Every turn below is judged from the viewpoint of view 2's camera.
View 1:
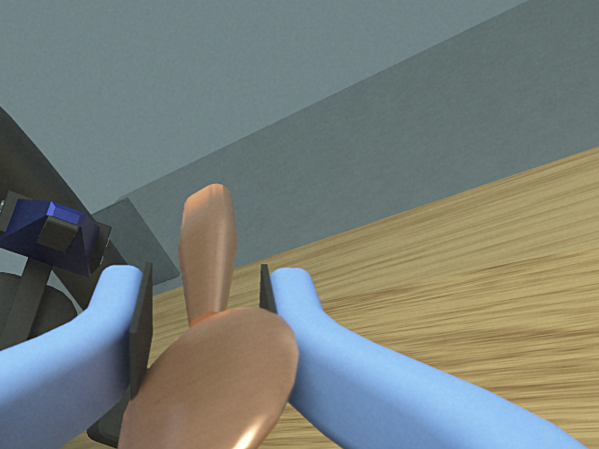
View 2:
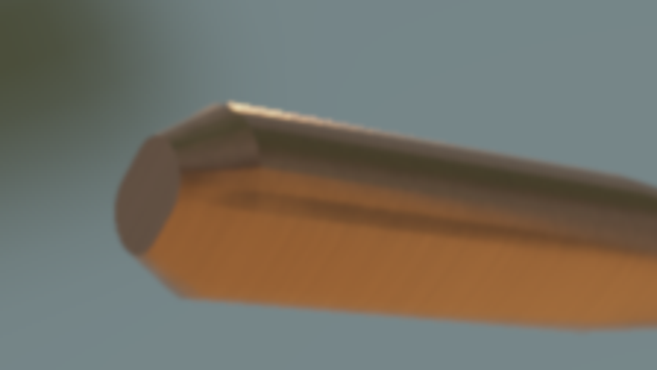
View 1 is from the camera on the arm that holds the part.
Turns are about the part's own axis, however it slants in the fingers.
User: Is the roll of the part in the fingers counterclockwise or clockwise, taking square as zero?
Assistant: clockwise
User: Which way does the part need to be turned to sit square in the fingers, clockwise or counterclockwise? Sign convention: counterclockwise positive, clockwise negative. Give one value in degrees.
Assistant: 32
